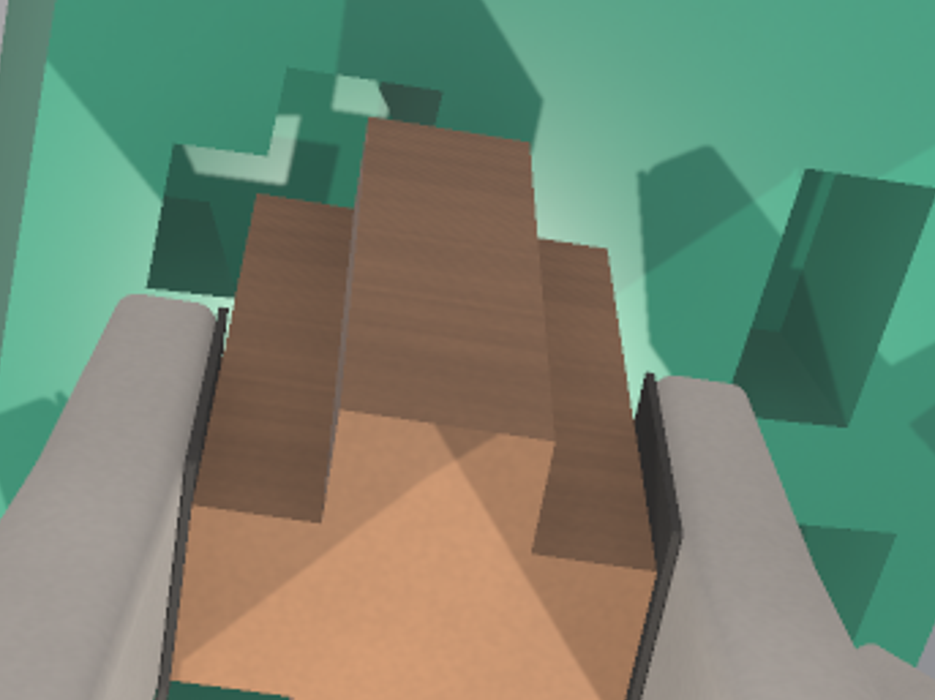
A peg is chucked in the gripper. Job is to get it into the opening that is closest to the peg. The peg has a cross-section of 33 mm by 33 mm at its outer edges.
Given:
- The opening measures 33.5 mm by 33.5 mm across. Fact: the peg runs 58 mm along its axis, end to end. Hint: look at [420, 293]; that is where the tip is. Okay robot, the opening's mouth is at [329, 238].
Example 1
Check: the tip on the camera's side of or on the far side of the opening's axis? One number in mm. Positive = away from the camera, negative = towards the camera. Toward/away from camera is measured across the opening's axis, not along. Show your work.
Tip at [420, 293], opening at [329, 238]
Gap along the axis ≈ 10.9 mm
Pushed straight in, it lands at [398, 242]
Its miss has a component of 29.7 px away from the camera
Scale that way ≈ 9.04 px/mm
Offset = 29.7 / 9.04 = 3.3 mm
Answer: 3.3

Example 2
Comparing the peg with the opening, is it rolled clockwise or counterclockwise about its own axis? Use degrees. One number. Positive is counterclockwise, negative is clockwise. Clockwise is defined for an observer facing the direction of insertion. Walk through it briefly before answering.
Across its tip, its midline runs from [247, 266] to [591, 319]
Matched to the opening, that would run from [249, 255] to [589, 330]
So it's rolled about 4° counterclockwise
Answer: 4

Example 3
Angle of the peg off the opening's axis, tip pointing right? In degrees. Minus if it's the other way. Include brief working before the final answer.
Tip at [420, 293]
50 mm back along its center line: [412, 567]
If it were straight, that would be at [553, 595]
The difference has a component of 119.4 px left
At about 13.2 px/mm, that's 119.4 / 13.2 = 9.0 mm
Its tail end leans asin(9.0 / 50) = 10° that way, so its tip points right
Answer: 10

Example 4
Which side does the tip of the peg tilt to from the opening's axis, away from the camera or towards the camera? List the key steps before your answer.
Tip at [420, 293]
50 mm back along its center line: [412, 567]
If it were straight, that would be at [553, 595]
The difference has a component of 69.1 px towards the camera
At about 10.47 px/mm, that's 69.1 / 10.47 = 6.6 mm
Its tail end leans asin(6.6 / 50) = 8° that way, so its tip points away from the camera
Answer: away
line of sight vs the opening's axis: 28°
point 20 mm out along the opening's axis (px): [366, 336]
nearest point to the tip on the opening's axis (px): [348, 290]
